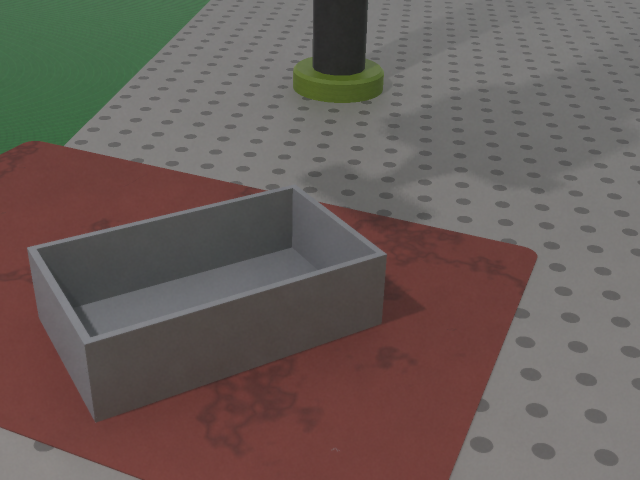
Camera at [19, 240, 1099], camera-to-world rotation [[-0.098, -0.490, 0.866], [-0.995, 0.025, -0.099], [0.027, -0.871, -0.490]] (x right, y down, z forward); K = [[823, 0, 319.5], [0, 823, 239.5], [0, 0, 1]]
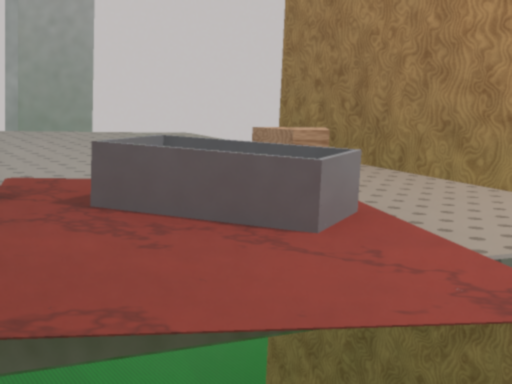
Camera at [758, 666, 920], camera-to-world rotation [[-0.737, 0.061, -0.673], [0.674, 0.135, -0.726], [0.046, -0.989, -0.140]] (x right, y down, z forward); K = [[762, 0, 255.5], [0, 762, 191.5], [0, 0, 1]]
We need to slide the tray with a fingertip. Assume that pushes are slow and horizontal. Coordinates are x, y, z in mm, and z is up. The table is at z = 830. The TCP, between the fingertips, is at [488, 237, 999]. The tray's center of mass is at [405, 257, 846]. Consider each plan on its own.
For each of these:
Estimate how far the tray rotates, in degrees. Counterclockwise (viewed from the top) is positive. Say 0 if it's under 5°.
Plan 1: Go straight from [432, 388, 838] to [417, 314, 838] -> 12
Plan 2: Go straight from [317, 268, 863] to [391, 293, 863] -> -26
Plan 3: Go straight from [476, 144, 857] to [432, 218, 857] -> 0
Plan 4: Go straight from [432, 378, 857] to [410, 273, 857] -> 12
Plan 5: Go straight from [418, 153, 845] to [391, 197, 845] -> -10
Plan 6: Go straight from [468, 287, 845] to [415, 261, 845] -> 0
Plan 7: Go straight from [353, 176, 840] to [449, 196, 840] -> 35
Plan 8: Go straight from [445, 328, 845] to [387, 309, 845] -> 26
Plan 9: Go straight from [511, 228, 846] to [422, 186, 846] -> -33
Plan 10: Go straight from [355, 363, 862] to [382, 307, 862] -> 0
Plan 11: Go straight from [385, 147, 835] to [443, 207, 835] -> 33
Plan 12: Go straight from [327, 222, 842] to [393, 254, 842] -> 0
